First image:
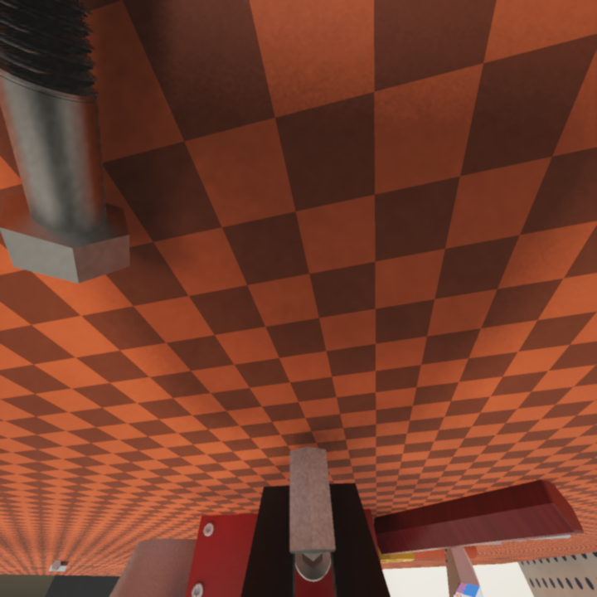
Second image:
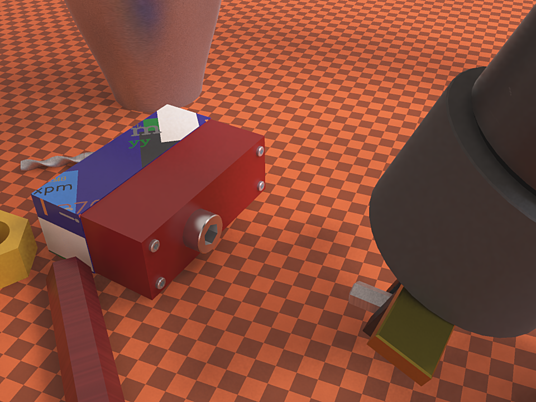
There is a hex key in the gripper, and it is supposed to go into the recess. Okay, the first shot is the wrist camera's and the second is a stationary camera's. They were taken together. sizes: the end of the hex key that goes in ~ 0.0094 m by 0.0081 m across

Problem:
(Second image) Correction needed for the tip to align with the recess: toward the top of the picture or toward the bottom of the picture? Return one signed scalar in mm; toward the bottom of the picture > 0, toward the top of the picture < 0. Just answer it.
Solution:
0.3

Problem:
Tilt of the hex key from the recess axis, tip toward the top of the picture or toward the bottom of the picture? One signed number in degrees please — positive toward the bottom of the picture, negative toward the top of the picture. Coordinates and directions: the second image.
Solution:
0

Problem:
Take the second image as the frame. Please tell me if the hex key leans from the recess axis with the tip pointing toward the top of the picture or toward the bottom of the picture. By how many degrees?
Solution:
0 deg

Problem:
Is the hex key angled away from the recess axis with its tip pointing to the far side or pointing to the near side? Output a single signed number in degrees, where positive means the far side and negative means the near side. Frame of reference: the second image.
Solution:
0

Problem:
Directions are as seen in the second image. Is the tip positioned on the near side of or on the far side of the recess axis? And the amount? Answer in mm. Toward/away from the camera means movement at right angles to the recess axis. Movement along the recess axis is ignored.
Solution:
Near side, 0.5 mm
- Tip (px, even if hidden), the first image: [311, 537]
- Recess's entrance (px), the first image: [312, 552]
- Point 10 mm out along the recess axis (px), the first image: [312, 550]
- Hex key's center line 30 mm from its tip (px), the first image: [311, 519]
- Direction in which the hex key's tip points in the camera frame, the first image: [0.04, 0.75, 0.66]
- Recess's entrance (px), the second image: [211, 234]
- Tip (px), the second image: [352, 291]
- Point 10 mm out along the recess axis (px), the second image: [230, 242]
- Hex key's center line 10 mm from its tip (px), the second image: [377, 301]
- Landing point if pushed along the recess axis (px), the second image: [210, 233]
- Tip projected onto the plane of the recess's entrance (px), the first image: [312, 554]

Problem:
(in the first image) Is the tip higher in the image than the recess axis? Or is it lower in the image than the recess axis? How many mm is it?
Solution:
Lower, 0.6 mm
